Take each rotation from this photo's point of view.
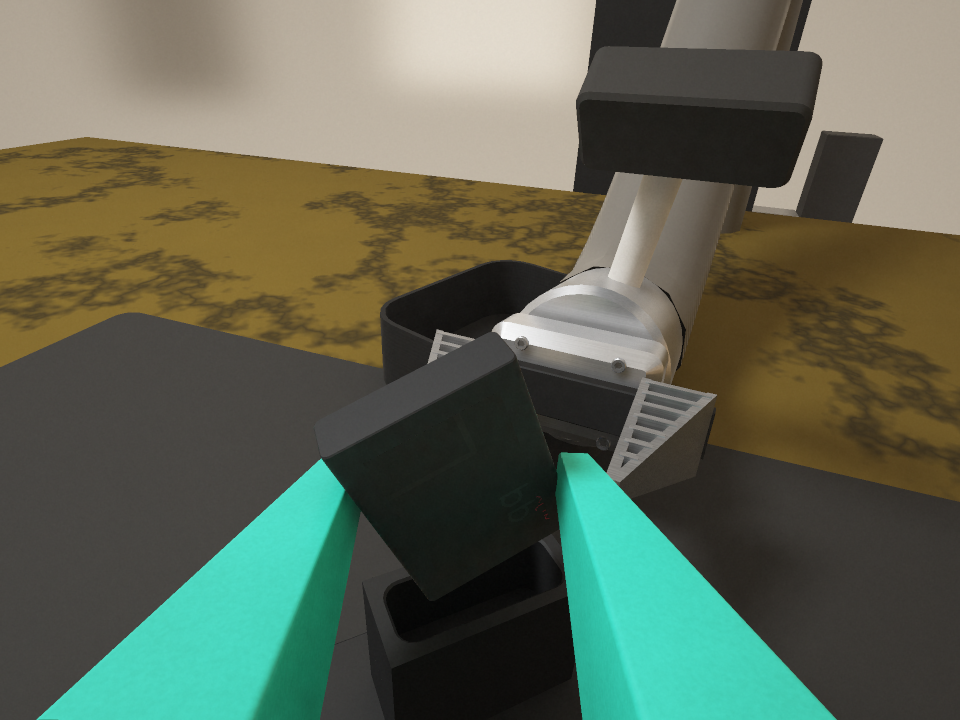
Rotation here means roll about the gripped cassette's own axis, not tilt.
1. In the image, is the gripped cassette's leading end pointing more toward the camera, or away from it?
Away
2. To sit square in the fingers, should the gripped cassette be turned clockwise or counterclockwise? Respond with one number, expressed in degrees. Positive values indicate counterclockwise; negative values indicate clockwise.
-23
